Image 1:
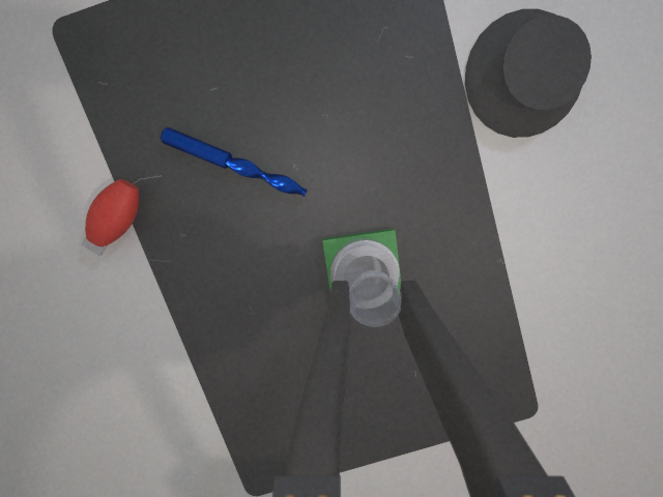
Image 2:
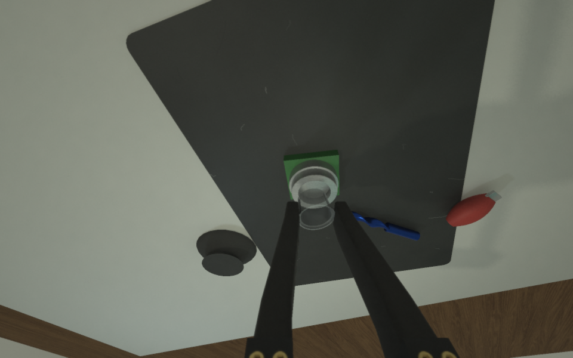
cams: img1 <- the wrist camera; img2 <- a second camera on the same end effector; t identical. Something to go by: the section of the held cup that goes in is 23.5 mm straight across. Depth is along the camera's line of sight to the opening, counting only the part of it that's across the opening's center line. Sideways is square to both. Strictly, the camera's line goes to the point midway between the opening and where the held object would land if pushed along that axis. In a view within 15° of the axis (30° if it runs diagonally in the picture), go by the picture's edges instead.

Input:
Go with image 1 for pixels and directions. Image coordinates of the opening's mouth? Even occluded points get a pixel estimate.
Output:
(366, 278)
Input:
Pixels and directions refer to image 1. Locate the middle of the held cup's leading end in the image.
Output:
(373, 290)
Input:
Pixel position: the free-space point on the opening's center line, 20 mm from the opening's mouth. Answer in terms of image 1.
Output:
(370, 287)
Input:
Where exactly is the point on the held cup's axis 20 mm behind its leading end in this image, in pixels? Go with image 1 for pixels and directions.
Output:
(374, 300)
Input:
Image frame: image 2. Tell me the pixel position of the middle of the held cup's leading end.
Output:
(312, 198)
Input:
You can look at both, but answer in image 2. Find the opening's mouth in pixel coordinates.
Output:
(314, 193)
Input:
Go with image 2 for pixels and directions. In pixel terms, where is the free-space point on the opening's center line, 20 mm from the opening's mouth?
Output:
(316, 210)
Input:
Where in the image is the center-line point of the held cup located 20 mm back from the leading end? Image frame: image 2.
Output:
(316, 217)
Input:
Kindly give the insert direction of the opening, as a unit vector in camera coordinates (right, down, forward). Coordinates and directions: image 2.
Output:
[0.02, -0.65, 0.76]
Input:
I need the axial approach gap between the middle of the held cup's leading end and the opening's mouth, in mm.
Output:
11.4 mm
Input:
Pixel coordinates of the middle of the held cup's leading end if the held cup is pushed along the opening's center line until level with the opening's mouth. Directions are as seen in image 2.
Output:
(311, 189)
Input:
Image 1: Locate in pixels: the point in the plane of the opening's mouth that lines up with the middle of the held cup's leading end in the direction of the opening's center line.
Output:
(371, 284)
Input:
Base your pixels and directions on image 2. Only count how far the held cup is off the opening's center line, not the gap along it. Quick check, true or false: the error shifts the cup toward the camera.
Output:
True
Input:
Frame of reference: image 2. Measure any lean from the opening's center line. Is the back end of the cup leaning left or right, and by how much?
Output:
Right, 6.3°
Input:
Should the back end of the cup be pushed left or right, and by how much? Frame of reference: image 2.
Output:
Left, 6.3°
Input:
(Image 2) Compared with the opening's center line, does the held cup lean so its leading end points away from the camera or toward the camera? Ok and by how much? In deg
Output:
Toward, 2.0 deg
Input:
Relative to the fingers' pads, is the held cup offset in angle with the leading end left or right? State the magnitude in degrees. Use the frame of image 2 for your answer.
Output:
Left, 5.6 deg
